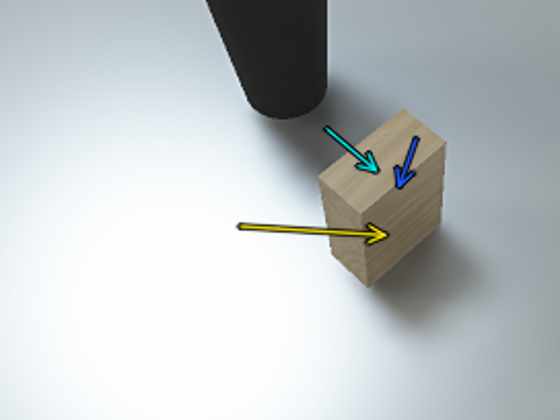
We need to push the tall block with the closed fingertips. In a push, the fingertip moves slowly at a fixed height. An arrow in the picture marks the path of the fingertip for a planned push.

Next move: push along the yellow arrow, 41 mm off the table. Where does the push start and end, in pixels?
From (240, 226) to (385, 235)

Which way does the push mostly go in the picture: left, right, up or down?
right

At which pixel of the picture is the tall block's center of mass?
(385, 202)

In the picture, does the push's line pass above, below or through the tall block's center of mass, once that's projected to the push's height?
Below it

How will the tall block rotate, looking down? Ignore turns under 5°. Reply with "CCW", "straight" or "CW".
CCW
